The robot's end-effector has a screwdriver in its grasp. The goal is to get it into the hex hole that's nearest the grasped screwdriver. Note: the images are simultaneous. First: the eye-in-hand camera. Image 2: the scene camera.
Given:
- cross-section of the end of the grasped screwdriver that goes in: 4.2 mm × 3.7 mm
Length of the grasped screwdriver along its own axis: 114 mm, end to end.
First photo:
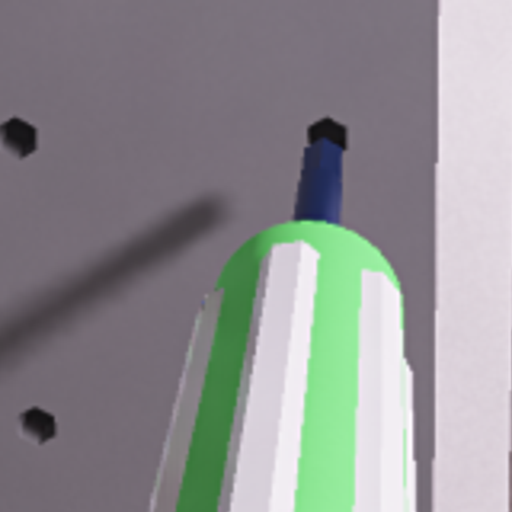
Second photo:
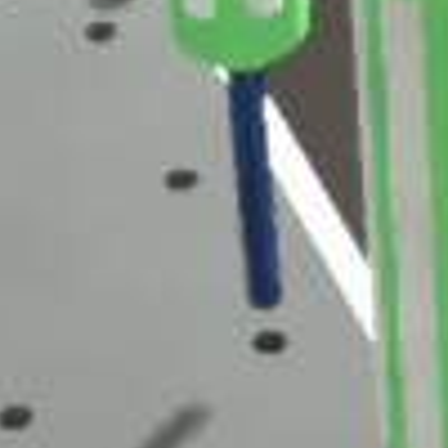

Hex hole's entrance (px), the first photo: (327, 138)
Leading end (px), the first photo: (323, 157)
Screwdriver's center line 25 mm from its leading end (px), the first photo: (314, 242)
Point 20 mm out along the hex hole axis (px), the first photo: (321, 200)
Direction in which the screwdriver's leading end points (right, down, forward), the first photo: [0.00, -0.35, 0.94]
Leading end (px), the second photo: (264, 301)
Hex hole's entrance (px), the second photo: (269, 342)
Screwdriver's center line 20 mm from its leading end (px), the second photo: (253, 170)
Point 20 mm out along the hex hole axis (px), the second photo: (258, 214)
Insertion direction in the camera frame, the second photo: [0.07, 0.74, 0.67]
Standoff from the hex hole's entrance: 6.7 mm
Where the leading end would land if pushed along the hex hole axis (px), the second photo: (268, 343)
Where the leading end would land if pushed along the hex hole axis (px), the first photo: (325, 138)
